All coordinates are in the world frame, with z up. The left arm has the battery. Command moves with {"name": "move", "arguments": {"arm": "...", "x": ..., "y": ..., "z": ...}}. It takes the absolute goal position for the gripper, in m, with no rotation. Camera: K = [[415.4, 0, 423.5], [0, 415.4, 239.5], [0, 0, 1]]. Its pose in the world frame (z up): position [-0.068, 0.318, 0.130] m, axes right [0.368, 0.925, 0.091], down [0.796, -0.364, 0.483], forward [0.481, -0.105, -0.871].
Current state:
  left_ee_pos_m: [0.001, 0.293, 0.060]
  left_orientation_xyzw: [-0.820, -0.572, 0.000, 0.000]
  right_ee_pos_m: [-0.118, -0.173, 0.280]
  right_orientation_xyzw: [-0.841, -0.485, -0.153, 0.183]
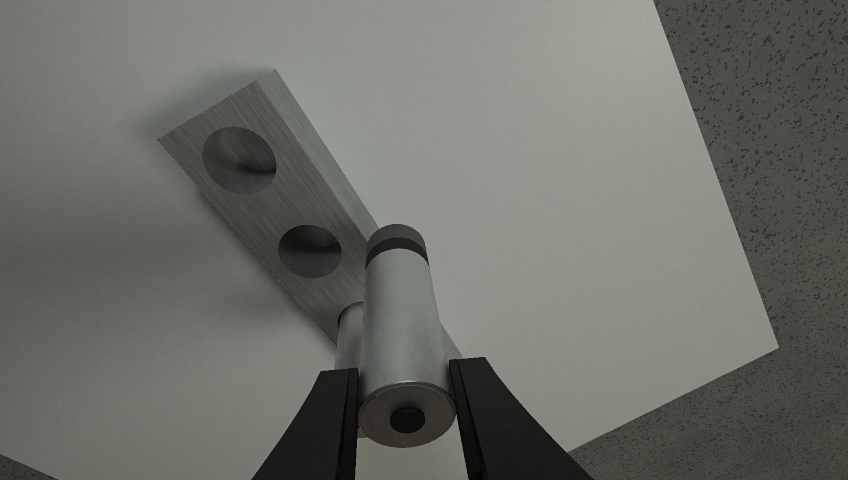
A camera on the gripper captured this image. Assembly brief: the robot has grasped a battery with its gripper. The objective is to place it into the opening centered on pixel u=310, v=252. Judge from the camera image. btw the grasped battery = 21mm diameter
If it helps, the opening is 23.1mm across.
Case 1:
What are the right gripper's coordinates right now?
[-0.118, -0.173, 0.280]
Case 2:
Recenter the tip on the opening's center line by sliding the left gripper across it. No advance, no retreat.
{"name": "move", "arguments": {"arm": "left", "x": -0.007, "y": 0.262, "z": 0.060}}
